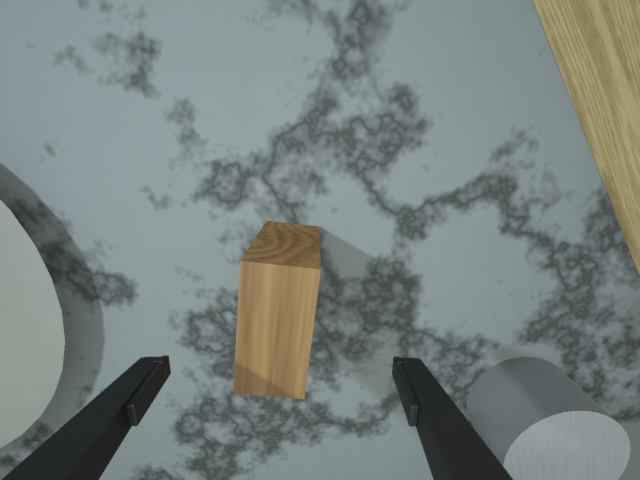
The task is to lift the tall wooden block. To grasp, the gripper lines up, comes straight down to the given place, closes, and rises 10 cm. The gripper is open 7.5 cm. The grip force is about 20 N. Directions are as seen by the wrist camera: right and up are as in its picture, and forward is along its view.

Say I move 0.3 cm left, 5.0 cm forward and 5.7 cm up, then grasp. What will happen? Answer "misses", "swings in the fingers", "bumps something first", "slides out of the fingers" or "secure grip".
misses

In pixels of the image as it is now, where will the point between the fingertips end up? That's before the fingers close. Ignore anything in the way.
[287, 210]

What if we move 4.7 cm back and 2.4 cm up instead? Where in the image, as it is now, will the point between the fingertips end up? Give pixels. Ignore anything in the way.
[254, 331]
